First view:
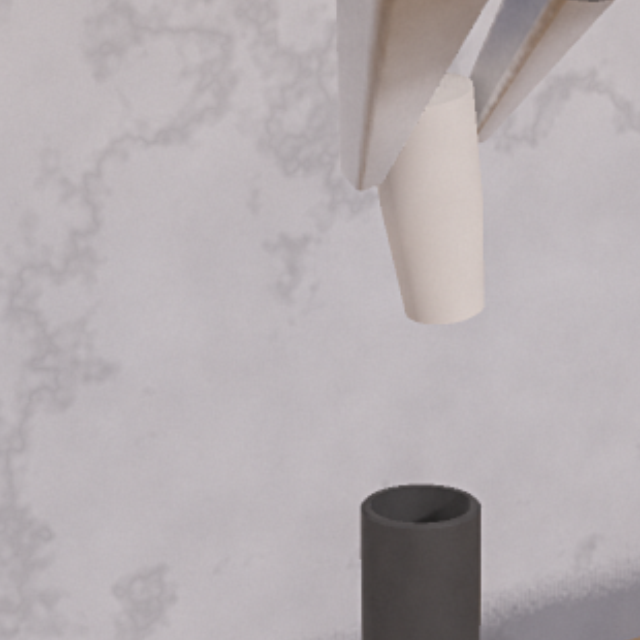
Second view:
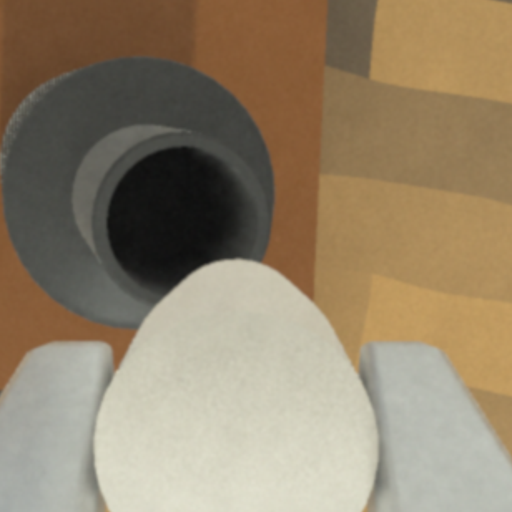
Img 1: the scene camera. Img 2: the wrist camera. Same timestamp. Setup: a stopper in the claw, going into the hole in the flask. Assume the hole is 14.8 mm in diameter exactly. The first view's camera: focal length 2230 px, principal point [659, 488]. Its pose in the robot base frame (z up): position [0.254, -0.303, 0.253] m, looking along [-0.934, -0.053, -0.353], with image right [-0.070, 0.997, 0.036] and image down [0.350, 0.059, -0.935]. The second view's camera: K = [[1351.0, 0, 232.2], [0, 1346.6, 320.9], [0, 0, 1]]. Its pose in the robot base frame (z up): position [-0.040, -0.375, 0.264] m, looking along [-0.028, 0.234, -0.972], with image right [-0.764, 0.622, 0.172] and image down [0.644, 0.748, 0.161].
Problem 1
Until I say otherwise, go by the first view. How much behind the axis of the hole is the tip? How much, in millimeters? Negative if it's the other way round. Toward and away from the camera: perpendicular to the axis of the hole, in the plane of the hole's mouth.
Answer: -4.3

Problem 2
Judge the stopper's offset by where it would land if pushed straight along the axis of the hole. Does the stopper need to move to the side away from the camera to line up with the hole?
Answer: Yes

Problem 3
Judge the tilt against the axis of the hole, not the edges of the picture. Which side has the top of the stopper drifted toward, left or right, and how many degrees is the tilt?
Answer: Left, 7°

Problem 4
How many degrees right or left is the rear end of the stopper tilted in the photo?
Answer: 7° left.

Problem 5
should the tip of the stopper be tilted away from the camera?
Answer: no

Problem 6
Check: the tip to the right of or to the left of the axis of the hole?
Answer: right
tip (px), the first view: [444, 307]
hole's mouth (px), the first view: [421, 504]
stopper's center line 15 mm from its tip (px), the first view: [432, 207]
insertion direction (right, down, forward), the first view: [-0.04, 0.93, 0.35]
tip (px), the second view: [235, 332]
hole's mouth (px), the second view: [183, 223]
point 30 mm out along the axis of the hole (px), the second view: [237, 259]
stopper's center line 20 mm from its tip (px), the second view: [236, 396]
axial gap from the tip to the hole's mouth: 31.0 mm
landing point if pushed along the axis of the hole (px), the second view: [180, 278]
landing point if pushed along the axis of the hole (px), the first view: [444, 515]

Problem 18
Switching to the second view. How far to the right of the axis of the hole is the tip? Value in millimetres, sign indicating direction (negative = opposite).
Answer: -0.3
